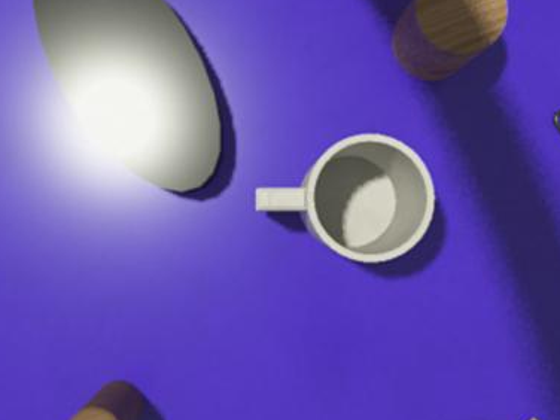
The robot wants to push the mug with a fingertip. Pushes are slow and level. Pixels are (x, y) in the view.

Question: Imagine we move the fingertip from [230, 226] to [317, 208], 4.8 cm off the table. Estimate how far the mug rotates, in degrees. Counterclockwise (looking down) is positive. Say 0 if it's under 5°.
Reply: 0

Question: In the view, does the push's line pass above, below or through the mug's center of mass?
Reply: Through it

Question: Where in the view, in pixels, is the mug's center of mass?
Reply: [346, 199]

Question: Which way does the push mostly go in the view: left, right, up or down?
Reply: right
